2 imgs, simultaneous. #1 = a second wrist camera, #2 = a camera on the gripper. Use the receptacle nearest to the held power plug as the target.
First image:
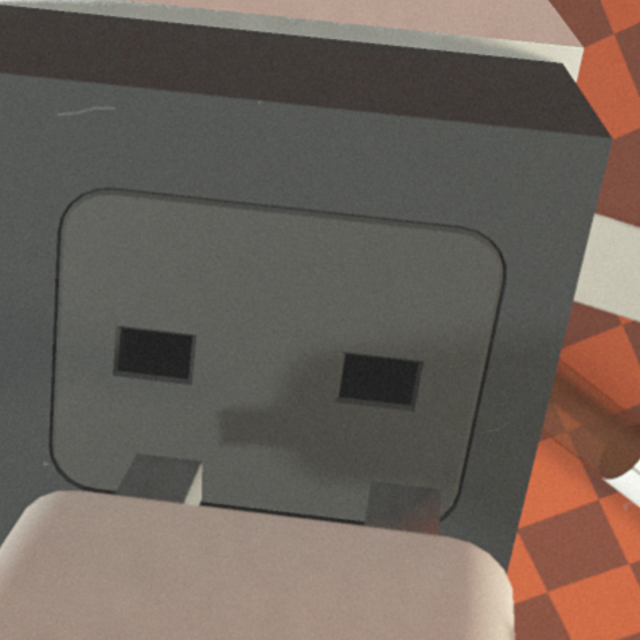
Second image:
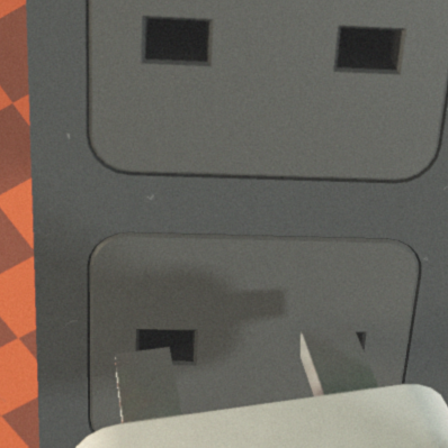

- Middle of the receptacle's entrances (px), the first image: x=265, y=368
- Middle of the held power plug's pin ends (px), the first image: x=285, y=487
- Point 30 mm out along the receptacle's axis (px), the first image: x=251, y=553
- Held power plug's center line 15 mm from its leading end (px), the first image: x=259, y=574
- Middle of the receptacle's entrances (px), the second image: x=251, y=348
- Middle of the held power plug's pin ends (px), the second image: x=235, y=349
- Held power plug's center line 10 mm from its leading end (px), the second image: x=250, y=405
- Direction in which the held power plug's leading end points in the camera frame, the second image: [-0.22, -0.50, 0.84]
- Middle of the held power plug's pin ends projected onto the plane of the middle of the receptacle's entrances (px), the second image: x=231, y=303
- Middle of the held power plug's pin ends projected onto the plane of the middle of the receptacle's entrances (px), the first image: x=287, y=432
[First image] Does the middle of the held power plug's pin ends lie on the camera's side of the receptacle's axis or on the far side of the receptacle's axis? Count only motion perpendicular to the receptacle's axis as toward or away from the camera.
Far side
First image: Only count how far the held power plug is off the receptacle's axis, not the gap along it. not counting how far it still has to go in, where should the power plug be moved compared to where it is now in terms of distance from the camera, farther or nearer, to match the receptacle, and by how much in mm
nearer, 7 mm
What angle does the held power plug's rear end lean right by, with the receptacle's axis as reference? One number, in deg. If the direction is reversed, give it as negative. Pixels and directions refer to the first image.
-7
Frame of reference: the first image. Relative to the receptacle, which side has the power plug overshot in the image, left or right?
Right
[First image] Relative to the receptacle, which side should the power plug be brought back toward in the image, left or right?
Left
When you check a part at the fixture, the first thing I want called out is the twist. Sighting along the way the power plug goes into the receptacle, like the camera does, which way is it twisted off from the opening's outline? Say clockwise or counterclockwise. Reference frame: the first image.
counterclockwise
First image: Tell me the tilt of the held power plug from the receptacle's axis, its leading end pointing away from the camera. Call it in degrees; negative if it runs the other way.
4
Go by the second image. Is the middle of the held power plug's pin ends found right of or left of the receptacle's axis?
Left
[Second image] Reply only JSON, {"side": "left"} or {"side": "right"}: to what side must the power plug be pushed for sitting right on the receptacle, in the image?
{"side": "right"}
